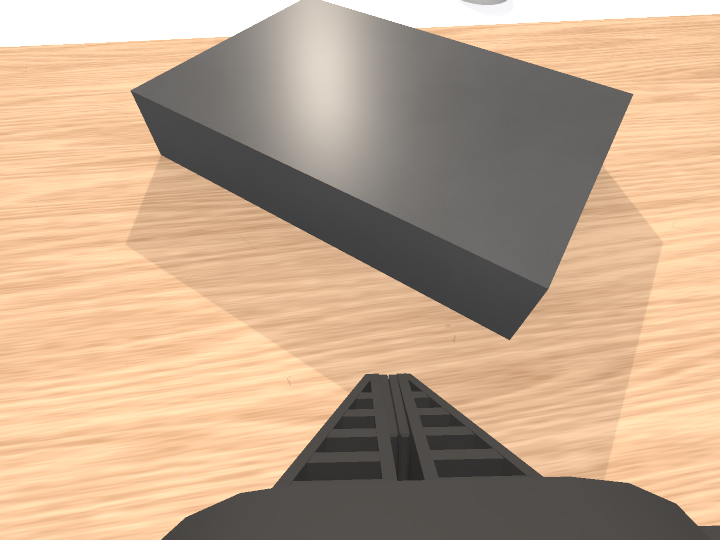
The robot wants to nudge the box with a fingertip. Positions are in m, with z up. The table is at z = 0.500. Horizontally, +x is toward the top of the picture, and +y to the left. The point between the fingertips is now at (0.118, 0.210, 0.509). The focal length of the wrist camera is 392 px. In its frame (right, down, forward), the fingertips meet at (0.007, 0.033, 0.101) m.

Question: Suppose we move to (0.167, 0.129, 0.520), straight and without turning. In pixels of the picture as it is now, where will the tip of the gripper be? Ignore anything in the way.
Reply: (644, 228)

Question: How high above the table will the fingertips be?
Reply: 0.020 m

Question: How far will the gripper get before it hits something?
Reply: About 0.037 m

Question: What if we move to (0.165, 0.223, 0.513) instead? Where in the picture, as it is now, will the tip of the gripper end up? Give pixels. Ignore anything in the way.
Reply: (338, 246)

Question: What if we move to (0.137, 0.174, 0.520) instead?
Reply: (521, 312)
